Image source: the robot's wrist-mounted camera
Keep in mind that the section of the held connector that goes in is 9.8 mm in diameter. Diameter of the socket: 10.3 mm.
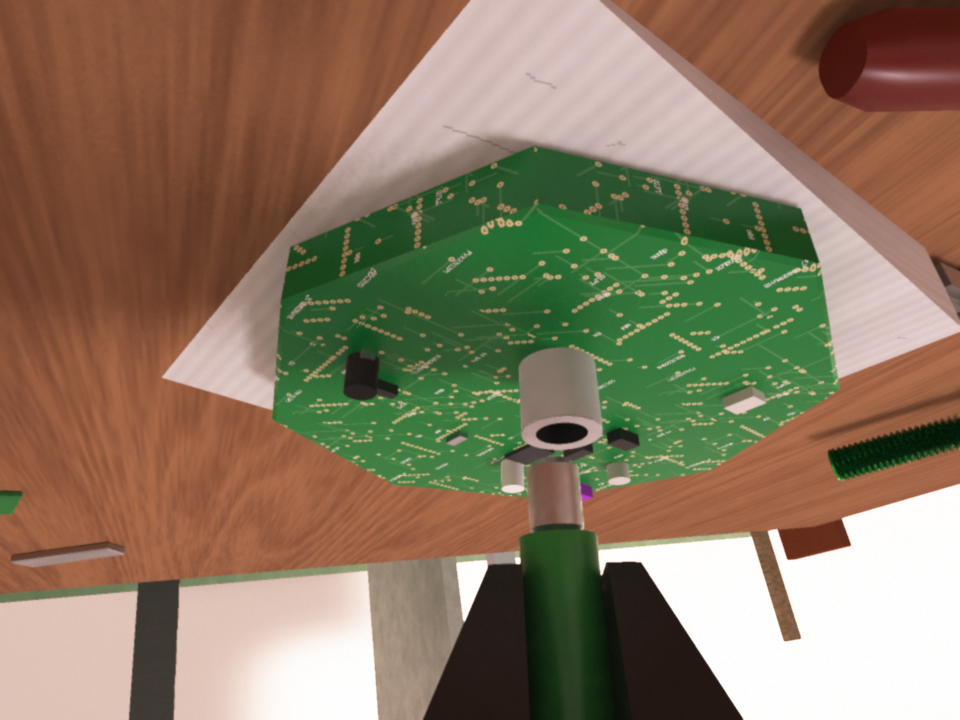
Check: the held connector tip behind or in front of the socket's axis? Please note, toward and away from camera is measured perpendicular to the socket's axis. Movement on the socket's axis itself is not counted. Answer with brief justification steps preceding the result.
Tip at (551, 461), socket at (561, 433)
Gap along the axis ≈ 6.7 mm
Pushed straight in, it lands at (549, 429)
Its miss has a component of 4.7 px toward the viewer
Scale that way ≈ 2.13 px/mm
Offset = 4.7 / 2.13 = 2.2 mm
Answer: In front

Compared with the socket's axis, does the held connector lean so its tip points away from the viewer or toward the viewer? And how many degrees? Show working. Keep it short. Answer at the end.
If it were straight, the held connector would be seen about 68° from end-on
It's seen about 73° from end-on
Its rear end leans 73 - 68 = 5° away from the viewer, so its tip points toward the viewer
Answer: Toward, 5°

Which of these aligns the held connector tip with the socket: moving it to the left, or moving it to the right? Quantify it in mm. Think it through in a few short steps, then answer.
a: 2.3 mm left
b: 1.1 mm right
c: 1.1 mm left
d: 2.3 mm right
Tip at (551, 461), socket at (561, 433)
Gap along the axis ≈ 6.7 mm
Pushed straight in, it lands at (549, 429)
Its miss has a component of 12.1 px to the left
Scale that way ≈ 5.15 px/mm
Offset = 12.1 / 5.15 = 2.3 mm
Answer: d

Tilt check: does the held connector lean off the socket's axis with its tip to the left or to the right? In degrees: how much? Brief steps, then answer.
Tip at (551, 461)
30 mm back along its center line: (565, 633)
If it were straight, that would be at (563, 631)
The difference has a component of 2.0 px to the right
At about 6.0 px/mm, that's 2.0 / 6.0 = 0.3 mm
Its rear end leans asin(0.3 / 30) = 1° that way, so its tip points to the left
Answer: Left, 1°

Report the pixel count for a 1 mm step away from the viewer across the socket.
2.1

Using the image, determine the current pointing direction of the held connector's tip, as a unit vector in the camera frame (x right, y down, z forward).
[-0.03, -0.90, 0.43]

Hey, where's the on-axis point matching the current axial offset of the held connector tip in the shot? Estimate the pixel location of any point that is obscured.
(564, 465)
